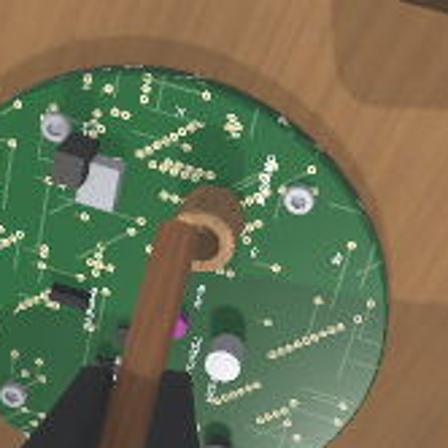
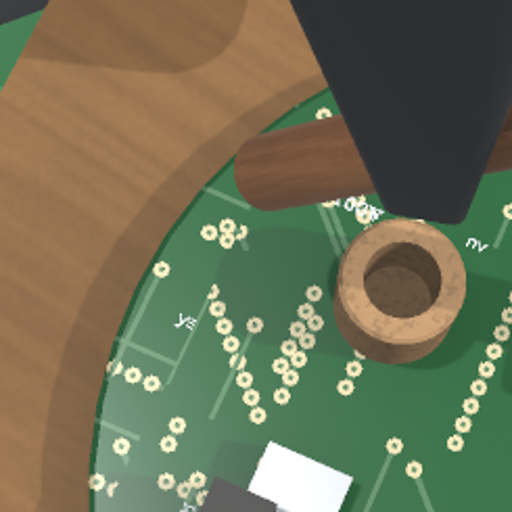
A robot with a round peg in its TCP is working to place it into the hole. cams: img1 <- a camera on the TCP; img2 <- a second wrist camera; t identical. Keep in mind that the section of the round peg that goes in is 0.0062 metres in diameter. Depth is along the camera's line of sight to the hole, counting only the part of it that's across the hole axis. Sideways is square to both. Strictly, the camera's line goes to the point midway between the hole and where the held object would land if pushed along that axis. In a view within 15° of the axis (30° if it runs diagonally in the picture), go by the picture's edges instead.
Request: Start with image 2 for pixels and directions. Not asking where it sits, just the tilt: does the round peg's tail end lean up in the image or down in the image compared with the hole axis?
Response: down
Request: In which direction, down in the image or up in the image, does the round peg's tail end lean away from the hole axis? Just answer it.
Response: down
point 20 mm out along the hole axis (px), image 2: [423, 223]
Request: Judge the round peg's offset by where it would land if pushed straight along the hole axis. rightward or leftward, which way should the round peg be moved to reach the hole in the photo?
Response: rightward
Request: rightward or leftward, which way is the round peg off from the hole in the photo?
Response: leftward
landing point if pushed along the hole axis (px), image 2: [267, 235]
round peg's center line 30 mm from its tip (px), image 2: [505, 122]
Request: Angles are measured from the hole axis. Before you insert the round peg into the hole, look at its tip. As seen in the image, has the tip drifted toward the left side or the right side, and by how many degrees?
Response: The left side, 30.7 degrees
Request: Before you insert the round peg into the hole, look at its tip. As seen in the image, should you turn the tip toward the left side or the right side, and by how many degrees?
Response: The right side, 30.7 degrees
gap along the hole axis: 20.1 mm
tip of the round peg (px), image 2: [267, 172]
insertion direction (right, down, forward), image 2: [-0.10, 0.24, 0.97]
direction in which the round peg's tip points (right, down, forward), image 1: [0.19, -0.82, 0.54]
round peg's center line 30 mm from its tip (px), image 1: [127, 426]
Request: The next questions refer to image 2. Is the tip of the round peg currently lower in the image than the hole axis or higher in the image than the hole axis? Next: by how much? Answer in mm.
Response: higher, 3.8 mm
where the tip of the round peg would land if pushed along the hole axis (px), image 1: [208, 174]
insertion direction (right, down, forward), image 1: [0.19, -0.41, 0.89]
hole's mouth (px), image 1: [199, 242]
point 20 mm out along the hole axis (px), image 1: [170, 304]
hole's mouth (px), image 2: [402, 279]
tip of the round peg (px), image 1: [178, 230]
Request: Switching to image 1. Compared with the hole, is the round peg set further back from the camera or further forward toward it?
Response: Further forward
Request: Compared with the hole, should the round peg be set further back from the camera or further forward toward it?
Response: Further back
